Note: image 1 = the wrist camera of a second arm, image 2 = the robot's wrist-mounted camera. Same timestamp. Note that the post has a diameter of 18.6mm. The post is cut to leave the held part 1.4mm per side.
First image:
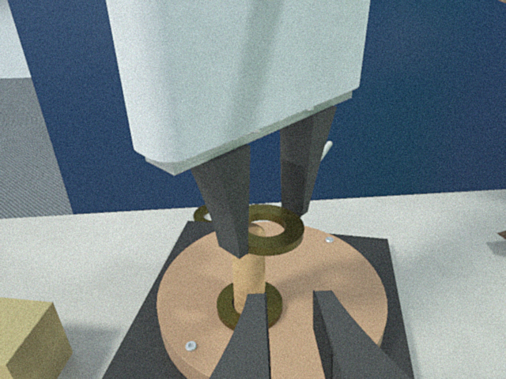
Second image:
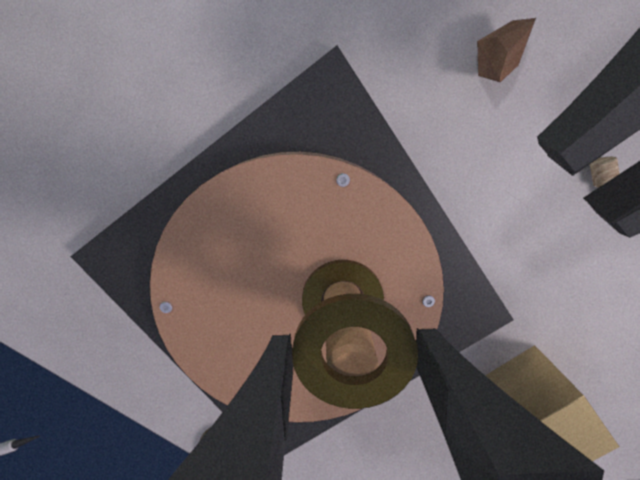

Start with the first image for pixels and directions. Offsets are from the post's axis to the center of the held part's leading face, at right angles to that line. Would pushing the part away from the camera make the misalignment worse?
No

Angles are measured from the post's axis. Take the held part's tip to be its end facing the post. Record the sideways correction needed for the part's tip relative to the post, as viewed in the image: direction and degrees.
Right, 3°

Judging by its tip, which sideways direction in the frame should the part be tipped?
Right

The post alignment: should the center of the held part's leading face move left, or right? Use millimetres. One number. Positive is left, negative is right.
8.5

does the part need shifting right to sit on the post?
no

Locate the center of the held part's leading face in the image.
[264, 231]

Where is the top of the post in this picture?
[247, 230]

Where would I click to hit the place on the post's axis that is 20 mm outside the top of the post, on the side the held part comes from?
[247, 198]

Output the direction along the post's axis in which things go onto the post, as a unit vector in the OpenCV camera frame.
[0.01, 0.85, 0.53]

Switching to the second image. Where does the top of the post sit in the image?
[352, 369]

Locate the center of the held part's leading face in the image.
[353, 348]

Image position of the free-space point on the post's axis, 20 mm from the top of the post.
[358, 410]

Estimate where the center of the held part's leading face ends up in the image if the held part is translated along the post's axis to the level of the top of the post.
[352, 340]

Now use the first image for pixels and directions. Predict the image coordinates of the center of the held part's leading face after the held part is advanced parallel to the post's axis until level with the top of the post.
[264, 239]
